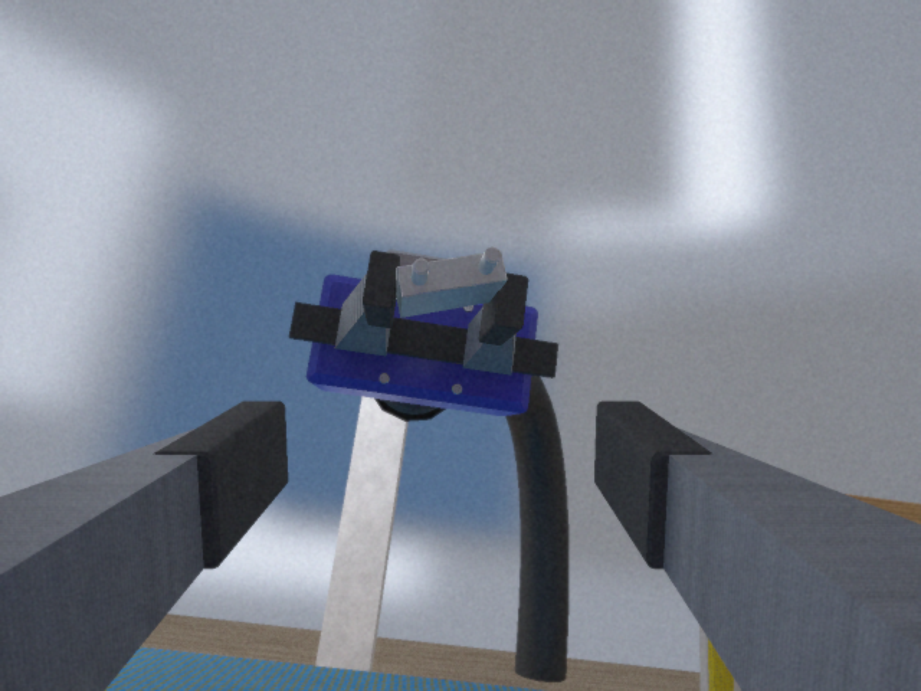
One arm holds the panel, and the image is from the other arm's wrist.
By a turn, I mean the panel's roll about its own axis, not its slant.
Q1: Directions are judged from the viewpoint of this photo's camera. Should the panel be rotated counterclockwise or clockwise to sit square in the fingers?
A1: Clockwise
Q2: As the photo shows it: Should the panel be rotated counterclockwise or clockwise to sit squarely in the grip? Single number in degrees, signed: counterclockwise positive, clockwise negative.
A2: -19.4
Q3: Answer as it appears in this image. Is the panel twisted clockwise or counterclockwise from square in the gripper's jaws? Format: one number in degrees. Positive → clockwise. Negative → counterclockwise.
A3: -19.4
